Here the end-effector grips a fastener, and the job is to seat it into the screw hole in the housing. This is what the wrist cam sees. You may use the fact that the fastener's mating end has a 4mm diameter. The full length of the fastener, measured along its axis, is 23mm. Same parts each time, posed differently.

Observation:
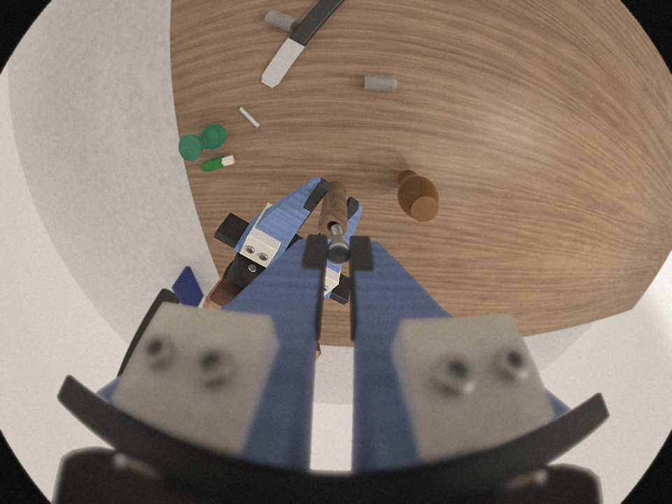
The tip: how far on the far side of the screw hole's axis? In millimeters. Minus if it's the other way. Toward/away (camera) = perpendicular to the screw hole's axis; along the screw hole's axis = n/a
-1.8
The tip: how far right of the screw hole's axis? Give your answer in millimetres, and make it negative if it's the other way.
1.2
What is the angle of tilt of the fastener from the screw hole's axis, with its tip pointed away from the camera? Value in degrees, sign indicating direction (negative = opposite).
14
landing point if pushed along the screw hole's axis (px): [336, 223]

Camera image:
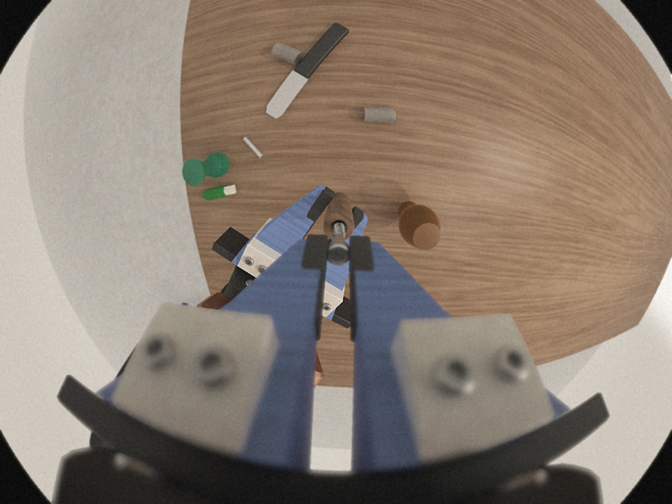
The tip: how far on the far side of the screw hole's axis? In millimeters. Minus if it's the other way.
0.1
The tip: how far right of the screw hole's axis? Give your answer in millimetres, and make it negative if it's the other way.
0.1
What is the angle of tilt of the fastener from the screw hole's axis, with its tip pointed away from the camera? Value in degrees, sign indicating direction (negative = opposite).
0
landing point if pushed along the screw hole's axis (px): [339, 227]

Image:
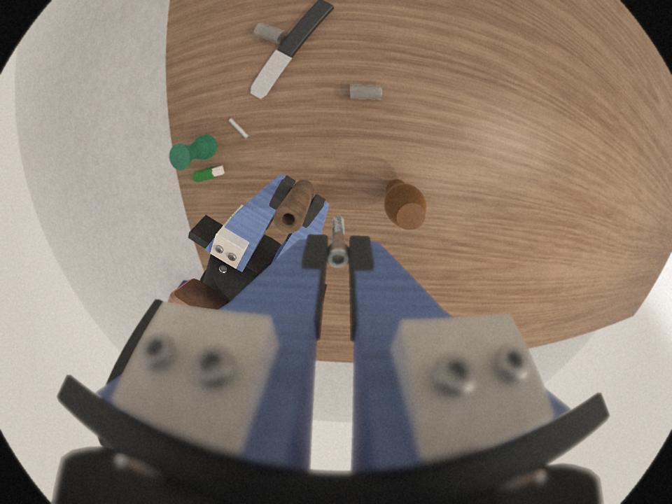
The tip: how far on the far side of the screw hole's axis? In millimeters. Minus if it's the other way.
-5.9
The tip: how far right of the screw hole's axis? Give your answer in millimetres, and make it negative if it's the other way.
17.1
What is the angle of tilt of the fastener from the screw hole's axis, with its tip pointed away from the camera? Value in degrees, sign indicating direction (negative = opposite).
-2
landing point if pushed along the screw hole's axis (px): [338, 218]

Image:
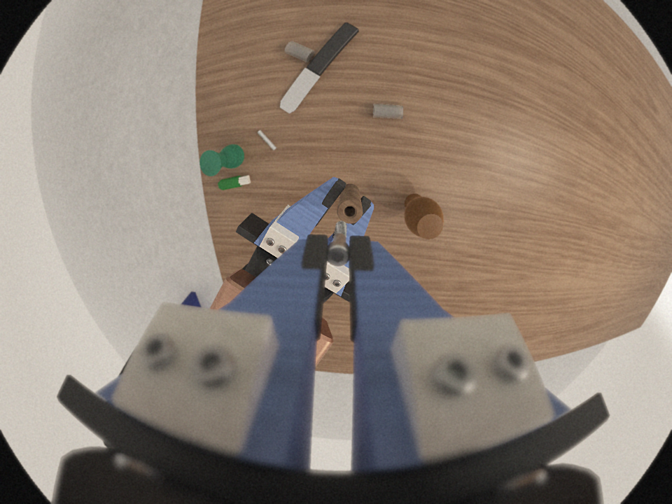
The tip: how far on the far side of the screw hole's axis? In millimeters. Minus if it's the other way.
-0.5
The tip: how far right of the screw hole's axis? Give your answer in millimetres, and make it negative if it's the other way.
-2.9
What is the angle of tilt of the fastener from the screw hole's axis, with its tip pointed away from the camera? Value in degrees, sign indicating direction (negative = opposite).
0
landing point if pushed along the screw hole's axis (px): [343, 210]
